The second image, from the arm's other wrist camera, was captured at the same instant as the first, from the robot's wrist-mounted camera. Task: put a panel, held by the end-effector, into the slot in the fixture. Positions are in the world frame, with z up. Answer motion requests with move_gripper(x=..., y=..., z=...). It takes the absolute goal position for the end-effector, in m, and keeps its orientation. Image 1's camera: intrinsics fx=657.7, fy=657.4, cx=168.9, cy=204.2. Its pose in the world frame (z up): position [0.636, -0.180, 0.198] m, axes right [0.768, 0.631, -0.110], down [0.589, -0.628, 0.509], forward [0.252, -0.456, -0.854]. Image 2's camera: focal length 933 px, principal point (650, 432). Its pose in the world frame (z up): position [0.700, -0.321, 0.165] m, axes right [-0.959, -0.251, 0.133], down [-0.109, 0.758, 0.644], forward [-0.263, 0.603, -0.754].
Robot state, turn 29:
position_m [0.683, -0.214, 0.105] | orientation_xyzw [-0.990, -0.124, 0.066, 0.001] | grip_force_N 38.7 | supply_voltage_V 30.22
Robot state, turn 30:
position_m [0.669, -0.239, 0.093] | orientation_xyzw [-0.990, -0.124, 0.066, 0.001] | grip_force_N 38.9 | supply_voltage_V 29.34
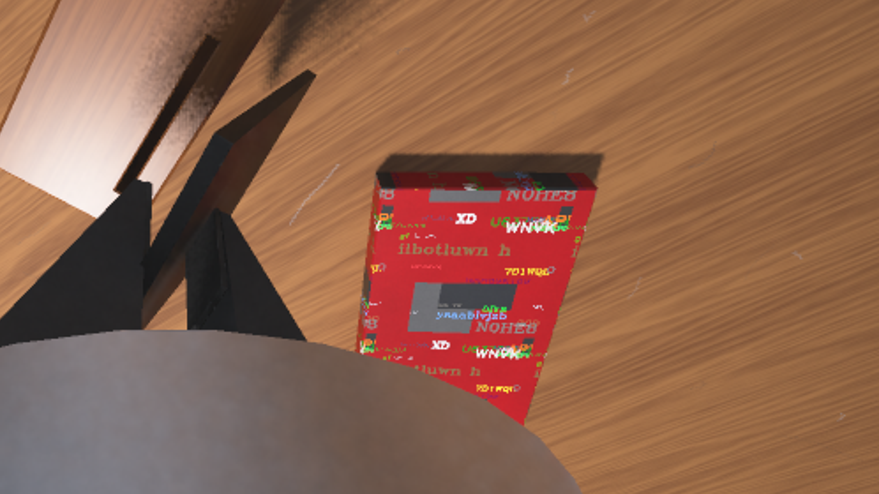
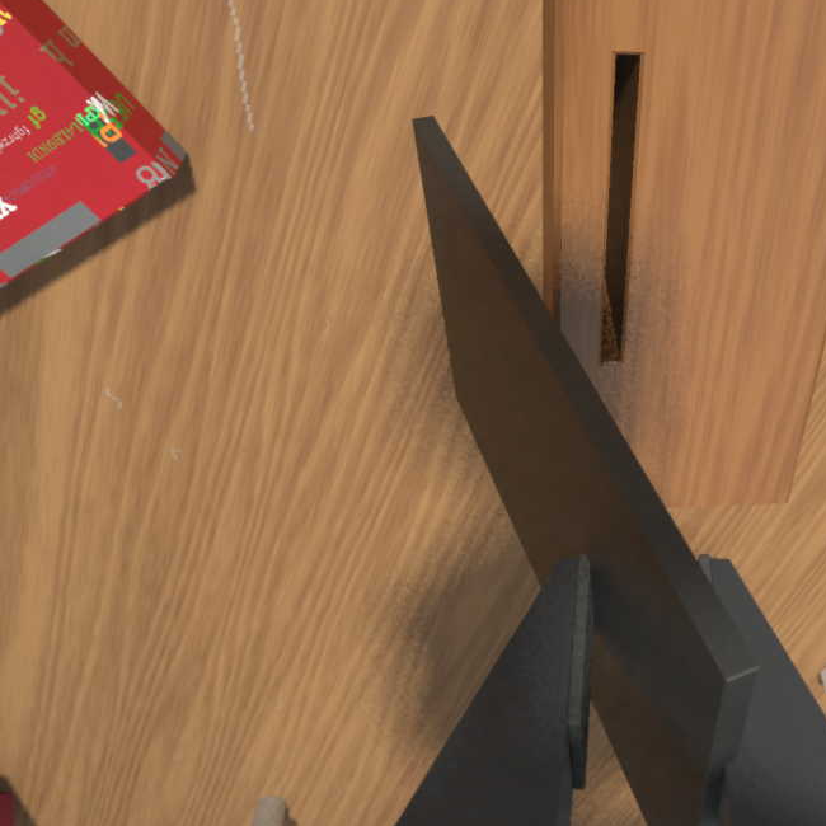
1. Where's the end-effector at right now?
[0.669, -0.239, 0.093]

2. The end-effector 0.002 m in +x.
move_gripper(x=0.671, y=-0.239, z=0.093)

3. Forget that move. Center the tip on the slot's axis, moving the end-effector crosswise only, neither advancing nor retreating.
move_gripper(x=0.642, y=-0.251, z=0.093)

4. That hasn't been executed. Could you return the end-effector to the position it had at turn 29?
move_gripper(x=0.683, y=-0.214, z=0.105)
